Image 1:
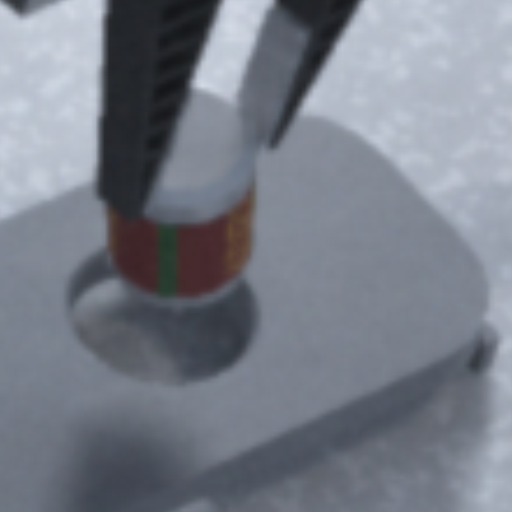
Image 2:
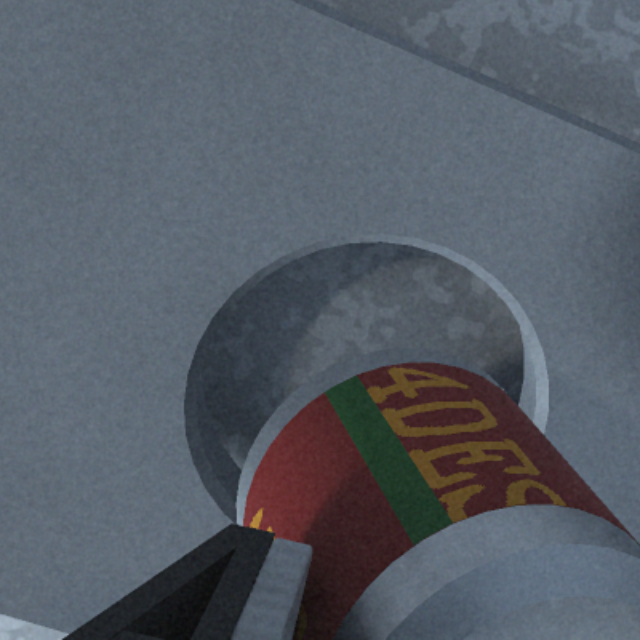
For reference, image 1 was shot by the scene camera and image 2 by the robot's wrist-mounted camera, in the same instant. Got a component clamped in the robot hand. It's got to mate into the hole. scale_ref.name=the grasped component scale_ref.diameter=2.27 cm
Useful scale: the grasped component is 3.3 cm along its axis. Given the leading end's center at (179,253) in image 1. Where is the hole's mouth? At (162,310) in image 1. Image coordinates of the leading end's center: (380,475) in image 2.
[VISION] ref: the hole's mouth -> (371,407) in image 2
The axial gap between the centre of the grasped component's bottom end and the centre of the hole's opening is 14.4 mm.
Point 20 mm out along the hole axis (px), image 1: (181,227)
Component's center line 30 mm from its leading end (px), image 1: (181,147)
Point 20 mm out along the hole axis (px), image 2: (382,518)
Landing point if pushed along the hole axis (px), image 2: (372,400)
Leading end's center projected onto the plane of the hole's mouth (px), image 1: (165,313)

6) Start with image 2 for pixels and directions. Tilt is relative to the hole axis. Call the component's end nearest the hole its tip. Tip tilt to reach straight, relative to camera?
3.3° away from the camera.

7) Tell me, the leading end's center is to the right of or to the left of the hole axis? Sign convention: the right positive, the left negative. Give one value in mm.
0.2

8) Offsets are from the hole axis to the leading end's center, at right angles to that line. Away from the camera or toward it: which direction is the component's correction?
Away from the camera.

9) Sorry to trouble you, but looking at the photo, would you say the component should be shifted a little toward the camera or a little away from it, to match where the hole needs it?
away

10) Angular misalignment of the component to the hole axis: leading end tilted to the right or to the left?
Left

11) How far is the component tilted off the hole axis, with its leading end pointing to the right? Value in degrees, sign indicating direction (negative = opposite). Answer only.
-12.6
